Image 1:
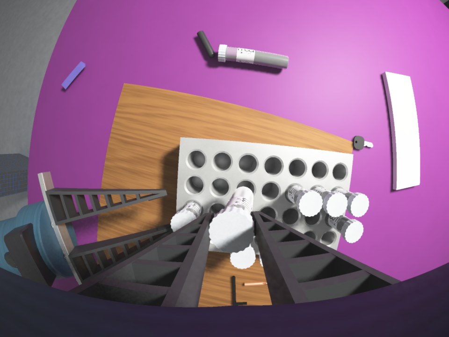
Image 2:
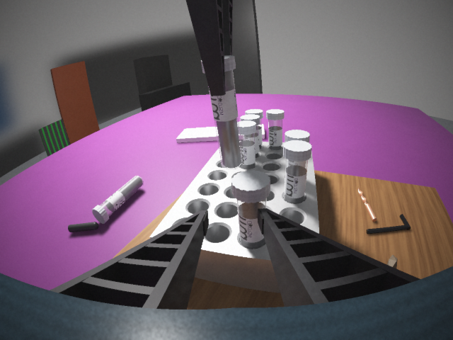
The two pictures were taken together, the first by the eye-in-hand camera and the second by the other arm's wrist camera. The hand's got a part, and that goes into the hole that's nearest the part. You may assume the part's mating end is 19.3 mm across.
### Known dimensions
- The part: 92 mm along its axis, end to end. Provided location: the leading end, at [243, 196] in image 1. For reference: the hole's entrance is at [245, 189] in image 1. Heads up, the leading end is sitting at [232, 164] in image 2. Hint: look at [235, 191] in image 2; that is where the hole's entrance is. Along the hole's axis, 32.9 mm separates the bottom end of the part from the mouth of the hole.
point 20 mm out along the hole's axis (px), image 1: [247, 193]
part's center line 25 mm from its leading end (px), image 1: [241, 202]
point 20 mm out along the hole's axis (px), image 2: [234, 173]
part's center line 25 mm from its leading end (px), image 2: [229, 139]
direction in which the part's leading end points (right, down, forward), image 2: [0.13, 0.82, 0.56]
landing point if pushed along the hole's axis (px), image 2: [235, 194]
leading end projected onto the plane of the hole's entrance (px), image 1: [241, 190]
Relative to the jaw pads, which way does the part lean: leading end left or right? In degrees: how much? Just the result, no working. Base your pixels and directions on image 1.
7.3 deg right
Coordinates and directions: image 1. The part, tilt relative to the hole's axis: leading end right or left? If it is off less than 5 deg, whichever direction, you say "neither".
right
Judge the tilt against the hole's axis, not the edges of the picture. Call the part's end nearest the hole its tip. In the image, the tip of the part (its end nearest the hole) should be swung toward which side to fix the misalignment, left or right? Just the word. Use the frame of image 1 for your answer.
left
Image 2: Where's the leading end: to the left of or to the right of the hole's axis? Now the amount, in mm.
0.7 mm left
